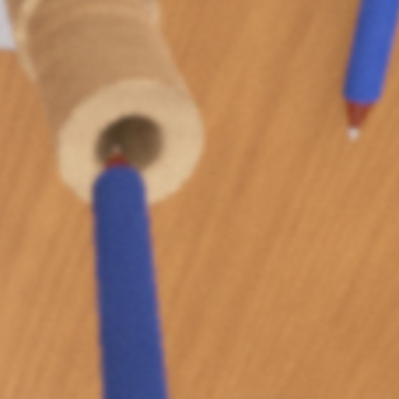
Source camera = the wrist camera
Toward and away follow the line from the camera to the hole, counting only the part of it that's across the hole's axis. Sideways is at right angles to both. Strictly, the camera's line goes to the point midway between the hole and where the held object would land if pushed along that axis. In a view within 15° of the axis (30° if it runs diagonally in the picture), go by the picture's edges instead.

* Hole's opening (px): (130, 148)
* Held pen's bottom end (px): (115, 149)
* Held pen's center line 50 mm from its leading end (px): (134, 387)
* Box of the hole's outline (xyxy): [95, 116, 164, 178]
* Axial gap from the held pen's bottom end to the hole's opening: 3 mm
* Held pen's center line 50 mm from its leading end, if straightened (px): (185, 351)

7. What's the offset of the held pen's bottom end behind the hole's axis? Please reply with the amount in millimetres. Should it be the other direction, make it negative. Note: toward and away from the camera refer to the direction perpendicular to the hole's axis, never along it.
-3

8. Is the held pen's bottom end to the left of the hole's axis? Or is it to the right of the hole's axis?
Left

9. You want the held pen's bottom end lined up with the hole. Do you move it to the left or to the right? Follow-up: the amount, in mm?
Right, 2 mm

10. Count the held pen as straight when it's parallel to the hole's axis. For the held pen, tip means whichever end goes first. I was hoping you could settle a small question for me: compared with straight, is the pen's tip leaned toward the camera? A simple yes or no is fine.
Yes

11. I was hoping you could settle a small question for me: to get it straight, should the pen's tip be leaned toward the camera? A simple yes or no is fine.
No

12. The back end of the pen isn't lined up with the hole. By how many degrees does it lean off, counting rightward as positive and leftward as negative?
-8°
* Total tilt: 9°
